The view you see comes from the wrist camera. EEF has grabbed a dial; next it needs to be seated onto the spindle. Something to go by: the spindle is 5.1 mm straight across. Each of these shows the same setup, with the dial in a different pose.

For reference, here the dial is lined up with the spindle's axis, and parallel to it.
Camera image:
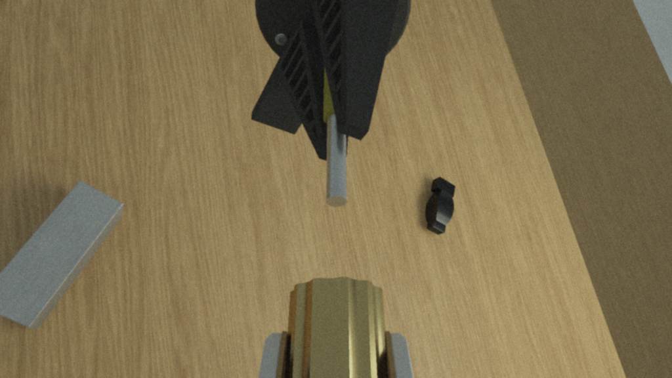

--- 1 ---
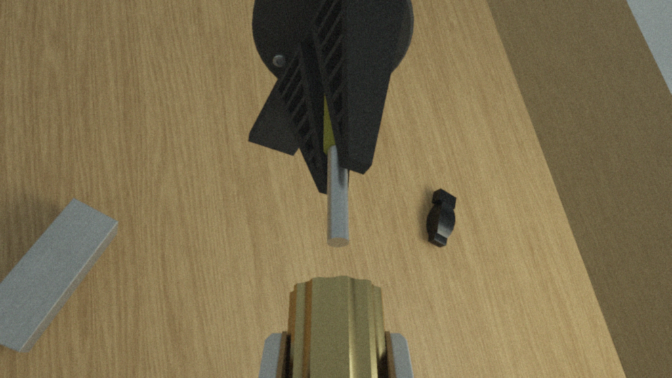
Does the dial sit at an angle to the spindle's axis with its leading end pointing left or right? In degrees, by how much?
0 degrees
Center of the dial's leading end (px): [336, 293]

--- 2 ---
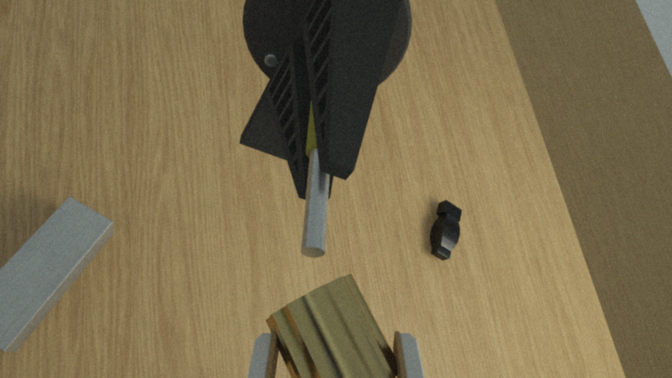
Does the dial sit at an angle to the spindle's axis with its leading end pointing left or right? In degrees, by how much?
31 degrees left
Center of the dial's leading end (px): [309, 296]
